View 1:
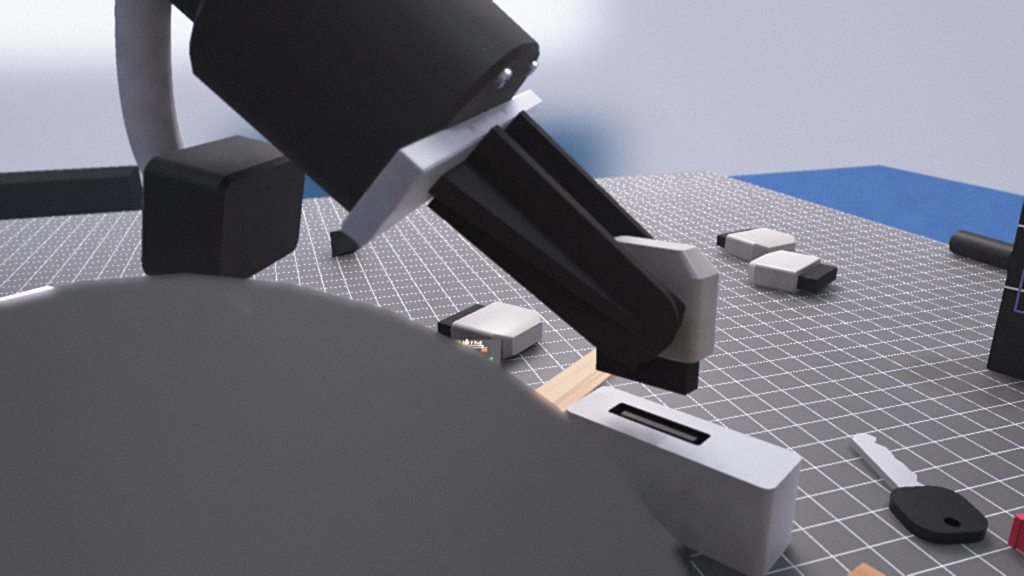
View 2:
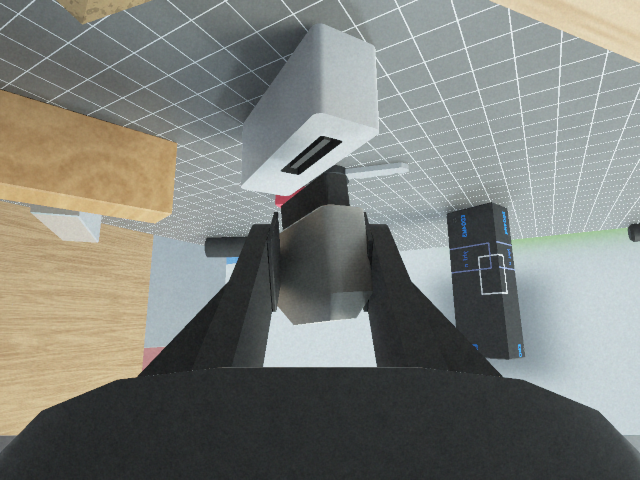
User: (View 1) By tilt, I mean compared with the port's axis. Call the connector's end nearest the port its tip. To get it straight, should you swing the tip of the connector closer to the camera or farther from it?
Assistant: farther
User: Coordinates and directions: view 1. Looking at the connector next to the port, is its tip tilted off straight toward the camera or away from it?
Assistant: Its tip is tilted off toward the camera.
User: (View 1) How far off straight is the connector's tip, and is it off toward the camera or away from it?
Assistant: 5°, toward the camera
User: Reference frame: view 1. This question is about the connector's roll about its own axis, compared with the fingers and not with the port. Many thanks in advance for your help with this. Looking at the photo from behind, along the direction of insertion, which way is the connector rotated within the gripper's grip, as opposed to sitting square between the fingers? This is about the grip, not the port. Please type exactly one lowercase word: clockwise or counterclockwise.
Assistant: clockwise
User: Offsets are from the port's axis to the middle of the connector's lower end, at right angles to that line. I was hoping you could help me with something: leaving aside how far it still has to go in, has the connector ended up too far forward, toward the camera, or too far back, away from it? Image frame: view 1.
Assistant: back
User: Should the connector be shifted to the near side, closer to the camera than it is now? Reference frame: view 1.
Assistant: Yes
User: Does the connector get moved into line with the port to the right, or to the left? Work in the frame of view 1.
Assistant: right
